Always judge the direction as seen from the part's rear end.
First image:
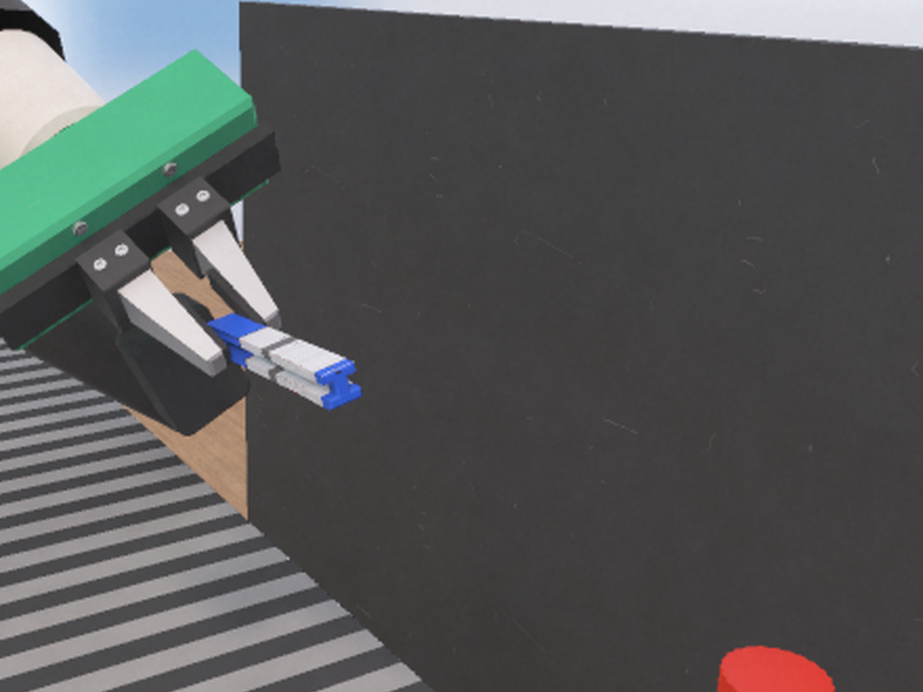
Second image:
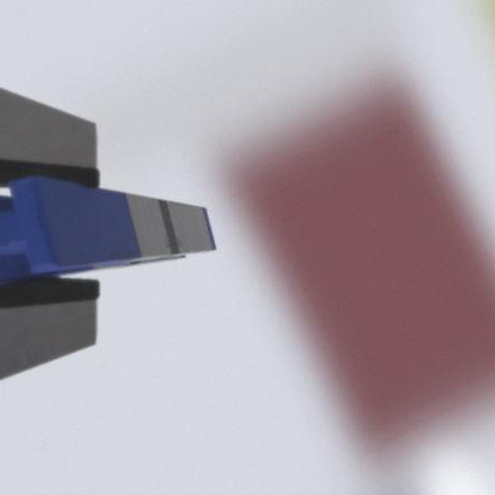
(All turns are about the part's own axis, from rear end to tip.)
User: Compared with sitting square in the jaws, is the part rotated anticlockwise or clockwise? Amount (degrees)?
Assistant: 14° anticlockwise

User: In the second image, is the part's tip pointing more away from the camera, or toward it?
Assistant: Away
